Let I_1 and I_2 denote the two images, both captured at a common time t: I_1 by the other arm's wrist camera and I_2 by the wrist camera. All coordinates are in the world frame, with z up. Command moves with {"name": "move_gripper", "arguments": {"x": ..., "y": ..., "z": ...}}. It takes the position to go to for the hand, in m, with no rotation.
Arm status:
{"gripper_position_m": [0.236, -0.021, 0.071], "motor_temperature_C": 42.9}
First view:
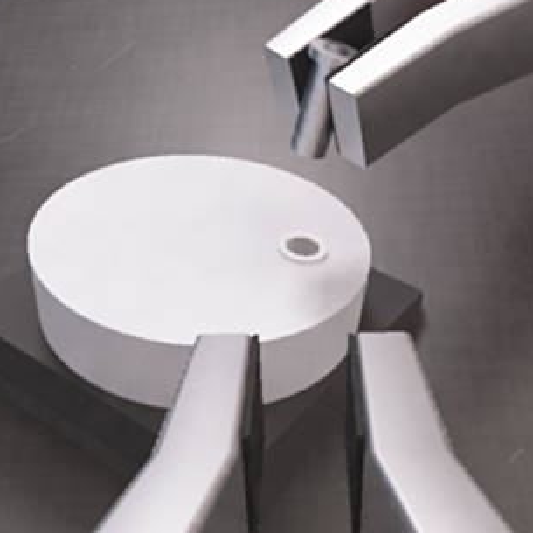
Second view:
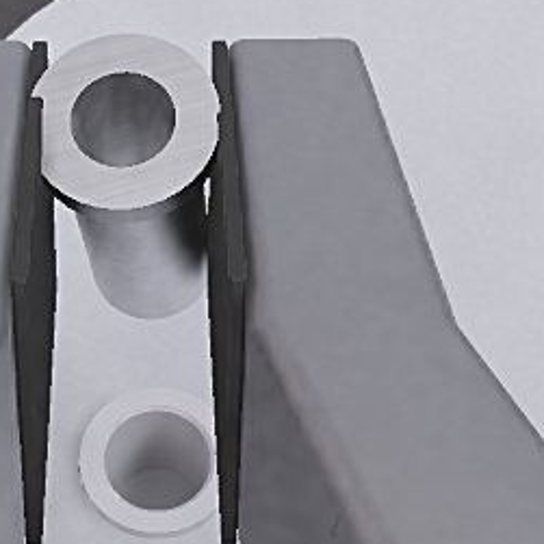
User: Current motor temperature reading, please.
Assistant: 42.9 C

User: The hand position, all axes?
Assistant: [0.236, -0.021, 0.071]
